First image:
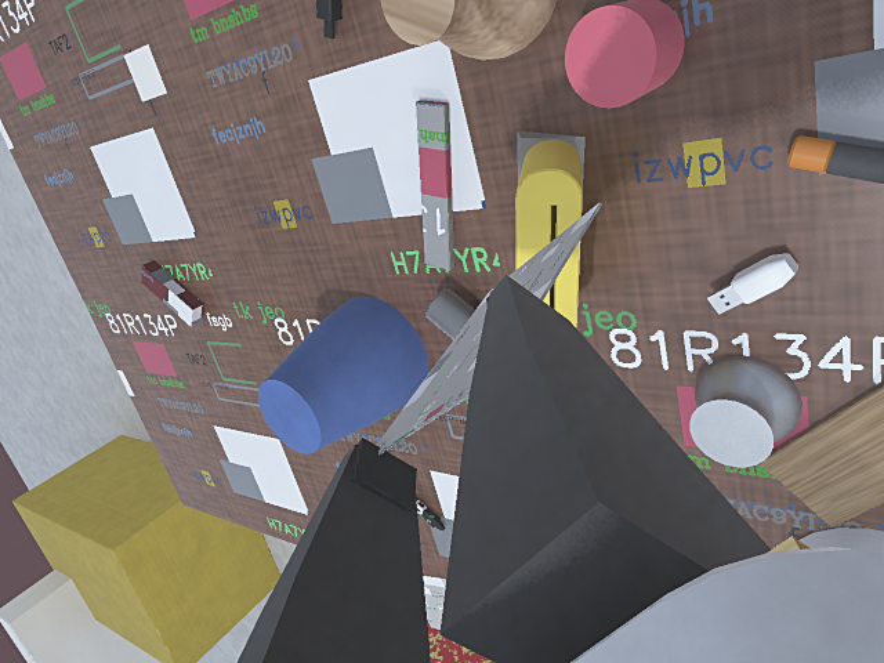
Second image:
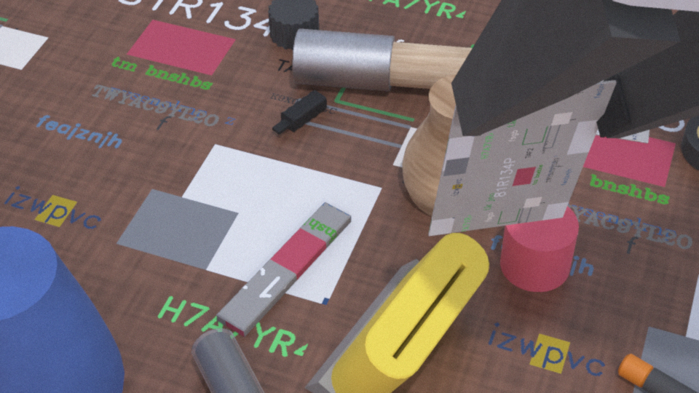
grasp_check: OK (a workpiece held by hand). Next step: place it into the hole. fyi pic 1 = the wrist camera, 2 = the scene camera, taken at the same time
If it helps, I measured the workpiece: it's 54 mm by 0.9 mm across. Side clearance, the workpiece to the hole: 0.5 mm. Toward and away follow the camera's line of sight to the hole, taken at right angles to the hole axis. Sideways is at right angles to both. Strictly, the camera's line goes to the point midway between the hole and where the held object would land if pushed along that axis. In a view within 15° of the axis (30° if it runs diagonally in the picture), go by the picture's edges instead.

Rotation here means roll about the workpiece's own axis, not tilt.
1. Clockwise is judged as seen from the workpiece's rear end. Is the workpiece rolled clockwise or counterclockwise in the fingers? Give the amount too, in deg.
Clockwise, 6 degrees

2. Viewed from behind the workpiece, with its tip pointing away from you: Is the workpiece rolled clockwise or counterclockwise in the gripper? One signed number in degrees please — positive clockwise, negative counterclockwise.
+6

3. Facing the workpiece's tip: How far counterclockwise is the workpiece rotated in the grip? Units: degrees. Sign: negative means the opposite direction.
+6

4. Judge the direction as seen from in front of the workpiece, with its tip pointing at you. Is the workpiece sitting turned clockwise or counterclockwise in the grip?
Counterclockwise
